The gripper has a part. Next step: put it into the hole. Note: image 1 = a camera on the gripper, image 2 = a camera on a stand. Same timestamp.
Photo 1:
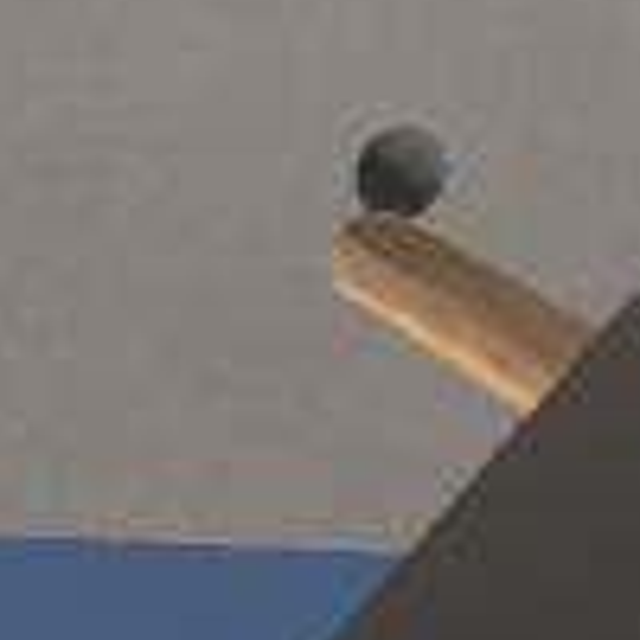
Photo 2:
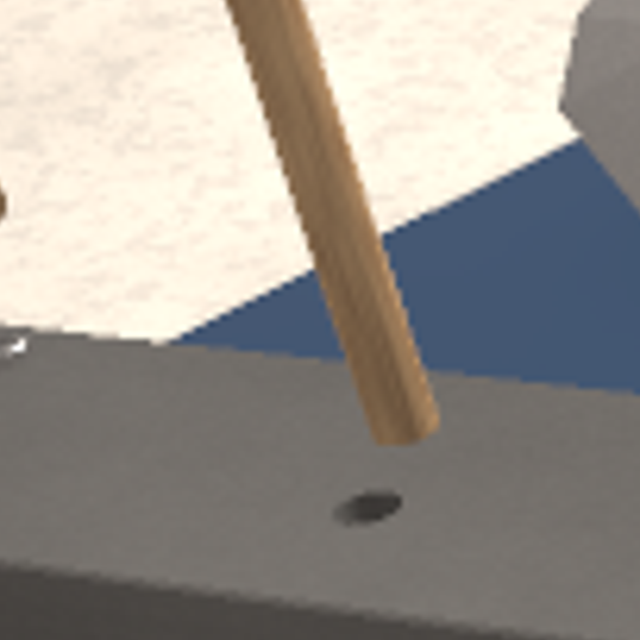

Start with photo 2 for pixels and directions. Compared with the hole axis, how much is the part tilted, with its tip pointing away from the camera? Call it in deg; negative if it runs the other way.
3
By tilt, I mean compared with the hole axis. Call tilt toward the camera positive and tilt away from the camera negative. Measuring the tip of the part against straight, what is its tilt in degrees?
-3°
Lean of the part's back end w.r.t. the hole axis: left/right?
Left
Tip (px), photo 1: (376, 256)
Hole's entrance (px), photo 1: (401, 172)
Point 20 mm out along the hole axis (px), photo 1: (560, 287)
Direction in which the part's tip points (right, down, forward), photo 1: [-0.48, -0.14, 0.86]
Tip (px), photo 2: (405, 429)
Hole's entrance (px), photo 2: (367, 508)
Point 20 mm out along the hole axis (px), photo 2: (287, 238)
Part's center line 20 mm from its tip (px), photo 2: (318, 164)
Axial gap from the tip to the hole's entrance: 4.7 mm
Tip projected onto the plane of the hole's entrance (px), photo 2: (423, 490)
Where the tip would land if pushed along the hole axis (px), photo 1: (343, 230)
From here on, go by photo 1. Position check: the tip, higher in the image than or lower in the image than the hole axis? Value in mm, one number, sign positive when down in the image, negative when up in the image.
2.5
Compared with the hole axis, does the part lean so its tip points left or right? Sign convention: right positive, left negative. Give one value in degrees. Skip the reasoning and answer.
0
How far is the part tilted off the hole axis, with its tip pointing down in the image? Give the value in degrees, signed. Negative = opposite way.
4
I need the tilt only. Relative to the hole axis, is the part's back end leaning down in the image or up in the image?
Up
